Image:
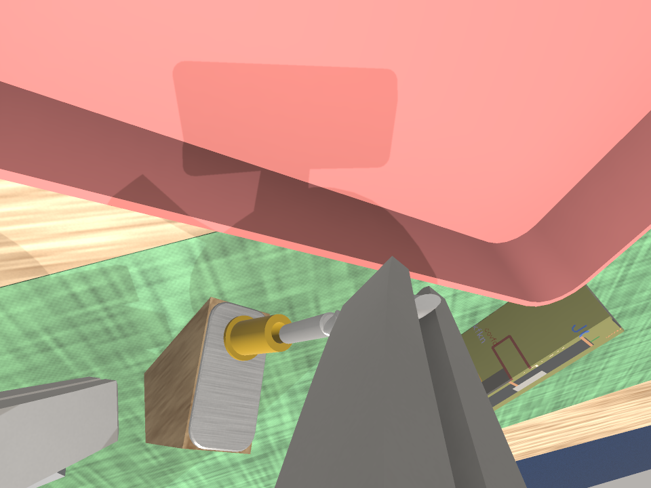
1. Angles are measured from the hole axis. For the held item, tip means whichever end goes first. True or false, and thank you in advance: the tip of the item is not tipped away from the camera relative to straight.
False
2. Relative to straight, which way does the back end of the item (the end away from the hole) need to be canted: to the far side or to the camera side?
Far side
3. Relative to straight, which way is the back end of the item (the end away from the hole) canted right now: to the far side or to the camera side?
Camera side
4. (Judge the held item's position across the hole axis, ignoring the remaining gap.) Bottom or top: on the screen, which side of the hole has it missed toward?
bottom
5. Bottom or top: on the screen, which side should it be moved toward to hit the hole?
top
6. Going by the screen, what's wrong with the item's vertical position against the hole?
It's low
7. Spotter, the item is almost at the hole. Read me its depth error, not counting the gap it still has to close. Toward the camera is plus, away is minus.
+2.4 mm
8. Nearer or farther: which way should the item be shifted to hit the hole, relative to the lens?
Farther
